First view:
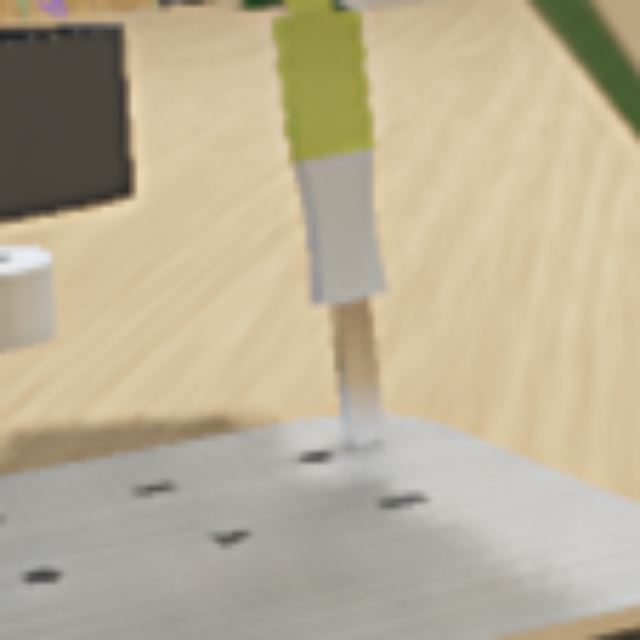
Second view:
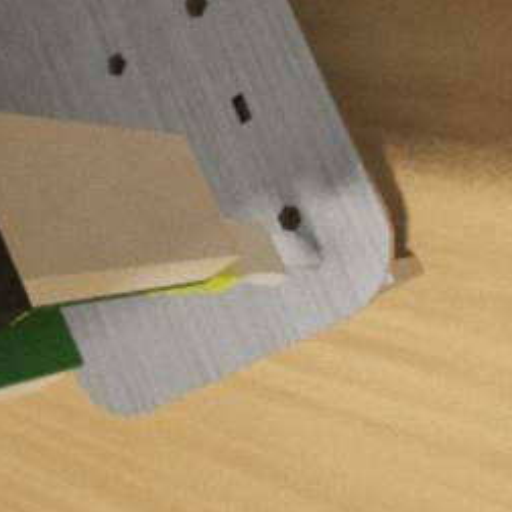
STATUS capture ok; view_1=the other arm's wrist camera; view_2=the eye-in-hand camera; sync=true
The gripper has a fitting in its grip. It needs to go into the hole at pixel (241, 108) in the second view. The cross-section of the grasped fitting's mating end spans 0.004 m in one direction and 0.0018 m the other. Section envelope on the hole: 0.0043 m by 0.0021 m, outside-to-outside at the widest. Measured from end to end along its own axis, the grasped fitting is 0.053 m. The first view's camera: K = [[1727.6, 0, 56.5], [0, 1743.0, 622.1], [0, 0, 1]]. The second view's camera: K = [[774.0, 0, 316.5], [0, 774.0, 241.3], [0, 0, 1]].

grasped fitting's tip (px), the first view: (365, 441)
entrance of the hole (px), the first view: (154, 489)
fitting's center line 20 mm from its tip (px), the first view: (342, 246)
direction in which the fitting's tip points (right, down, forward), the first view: [0.16, 0.95, 0.26]
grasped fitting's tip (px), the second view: (311, 255)
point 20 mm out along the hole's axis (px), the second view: (154, 91)
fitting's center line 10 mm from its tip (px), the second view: (282, 253)
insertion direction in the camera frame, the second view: [0.46, -0.05, 0.89]
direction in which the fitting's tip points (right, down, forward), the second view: [0.37, 0.04, 0.93]
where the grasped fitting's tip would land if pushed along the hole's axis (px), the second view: (312, 255)
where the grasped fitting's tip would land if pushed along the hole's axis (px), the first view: (365, 444)
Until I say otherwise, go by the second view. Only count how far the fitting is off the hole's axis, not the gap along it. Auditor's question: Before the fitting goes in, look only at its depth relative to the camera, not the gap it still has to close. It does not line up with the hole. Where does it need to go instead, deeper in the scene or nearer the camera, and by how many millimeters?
Deeper in the scene, 12.9 mm
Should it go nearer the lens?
No
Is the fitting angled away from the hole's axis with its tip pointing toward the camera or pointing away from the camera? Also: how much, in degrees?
away, 5°
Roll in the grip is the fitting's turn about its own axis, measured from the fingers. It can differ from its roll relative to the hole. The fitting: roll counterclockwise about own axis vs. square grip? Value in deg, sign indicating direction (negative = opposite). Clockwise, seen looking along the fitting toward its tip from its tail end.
0
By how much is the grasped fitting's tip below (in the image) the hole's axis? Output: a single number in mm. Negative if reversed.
20.6
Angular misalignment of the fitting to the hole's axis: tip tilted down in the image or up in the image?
down
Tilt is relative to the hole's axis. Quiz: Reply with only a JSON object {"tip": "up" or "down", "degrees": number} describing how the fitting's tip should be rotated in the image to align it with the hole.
{"tip": "up", "degrees": 5}
